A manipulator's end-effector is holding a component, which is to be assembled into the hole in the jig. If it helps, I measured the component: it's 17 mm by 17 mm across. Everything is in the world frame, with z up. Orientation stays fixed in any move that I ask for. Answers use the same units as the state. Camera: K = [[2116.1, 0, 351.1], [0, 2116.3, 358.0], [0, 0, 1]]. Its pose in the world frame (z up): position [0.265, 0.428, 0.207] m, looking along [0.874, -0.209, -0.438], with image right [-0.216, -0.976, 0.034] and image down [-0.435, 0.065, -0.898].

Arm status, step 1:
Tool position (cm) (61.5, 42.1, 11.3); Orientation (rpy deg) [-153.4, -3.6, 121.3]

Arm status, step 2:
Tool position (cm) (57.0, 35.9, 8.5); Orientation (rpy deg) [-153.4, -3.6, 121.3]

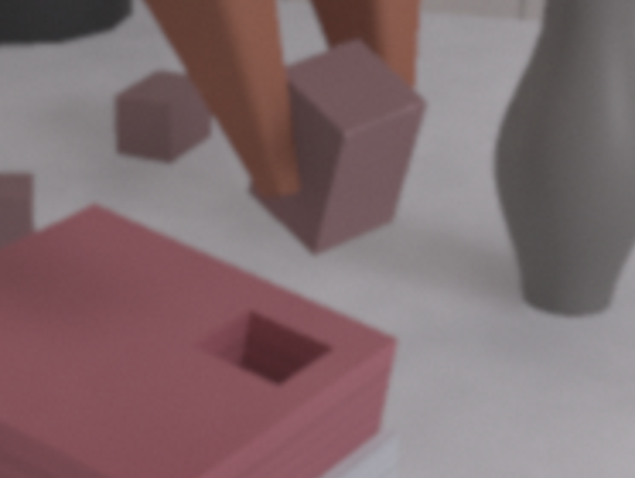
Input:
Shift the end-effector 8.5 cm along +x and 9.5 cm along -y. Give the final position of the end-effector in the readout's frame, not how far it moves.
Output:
(65.5, 26.4, 8.5)
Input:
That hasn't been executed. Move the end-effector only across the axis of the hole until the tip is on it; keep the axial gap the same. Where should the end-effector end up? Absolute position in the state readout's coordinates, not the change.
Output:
(57.4, 36.3, 8.6)
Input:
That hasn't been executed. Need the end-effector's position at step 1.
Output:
(61.5, 42.1, 11.3)
